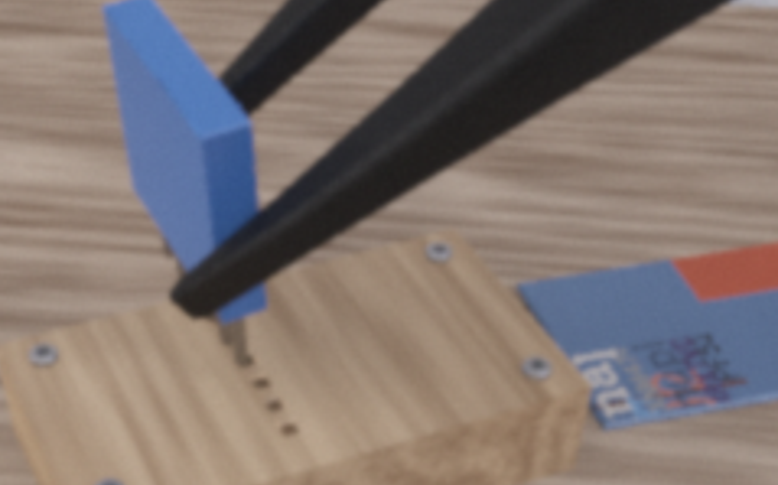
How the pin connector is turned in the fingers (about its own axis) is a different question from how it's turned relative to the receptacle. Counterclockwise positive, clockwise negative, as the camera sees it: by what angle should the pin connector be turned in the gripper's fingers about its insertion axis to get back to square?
-19°
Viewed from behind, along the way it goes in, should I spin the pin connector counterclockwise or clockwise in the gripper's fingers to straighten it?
clockwise
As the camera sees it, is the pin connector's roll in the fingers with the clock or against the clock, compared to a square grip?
against the clock
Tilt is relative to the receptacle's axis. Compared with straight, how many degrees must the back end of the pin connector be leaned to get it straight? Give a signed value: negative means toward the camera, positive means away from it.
+3°
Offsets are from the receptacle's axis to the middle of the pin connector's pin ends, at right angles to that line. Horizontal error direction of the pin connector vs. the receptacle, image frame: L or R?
L
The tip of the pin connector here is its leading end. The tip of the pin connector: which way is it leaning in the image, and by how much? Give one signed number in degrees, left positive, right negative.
-3°
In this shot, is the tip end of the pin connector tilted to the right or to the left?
It's tilted to the right.
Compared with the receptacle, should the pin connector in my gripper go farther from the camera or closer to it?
It should go closer to the camera.
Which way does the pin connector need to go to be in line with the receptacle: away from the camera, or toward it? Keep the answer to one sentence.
It needs to go toward the camera.
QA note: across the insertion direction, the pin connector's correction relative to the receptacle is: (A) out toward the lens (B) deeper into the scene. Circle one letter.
A
